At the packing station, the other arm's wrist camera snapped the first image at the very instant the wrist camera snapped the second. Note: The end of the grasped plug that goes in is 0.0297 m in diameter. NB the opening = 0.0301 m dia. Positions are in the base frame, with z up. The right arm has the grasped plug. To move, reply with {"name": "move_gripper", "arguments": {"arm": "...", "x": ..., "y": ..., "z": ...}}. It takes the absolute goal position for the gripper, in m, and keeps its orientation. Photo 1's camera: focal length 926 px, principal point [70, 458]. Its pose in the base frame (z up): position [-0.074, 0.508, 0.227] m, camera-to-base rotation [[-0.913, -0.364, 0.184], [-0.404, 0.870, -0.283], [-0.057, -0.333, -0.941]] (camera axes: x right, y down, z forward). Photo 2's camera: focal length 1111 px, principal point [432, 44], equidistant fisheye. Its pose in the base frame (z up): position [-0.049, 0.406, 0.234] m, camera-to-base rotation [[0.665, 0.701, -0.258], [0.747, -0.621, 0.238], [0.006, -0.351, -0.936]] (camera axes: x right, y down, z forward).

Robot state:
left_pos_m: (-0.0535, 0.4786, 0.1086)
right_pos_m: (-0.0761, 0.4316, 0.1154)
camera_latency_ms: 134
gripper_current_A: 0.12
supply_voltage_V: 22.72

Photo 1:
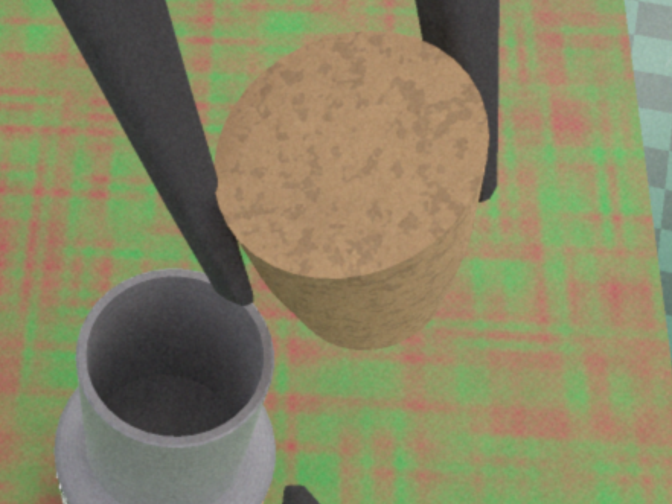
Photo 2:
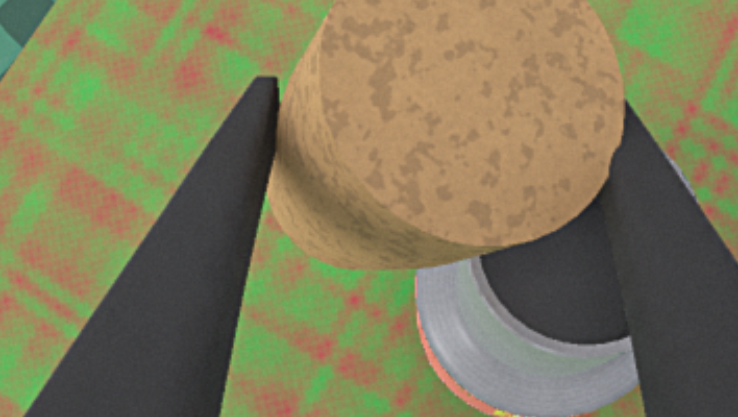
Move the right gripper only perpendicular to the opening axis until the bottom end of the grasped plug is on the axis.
{"name": "move_gripper", "arguments": {"arm": "right", "x": -0.0512, "y": 0.4508, "z": 0.1154}}
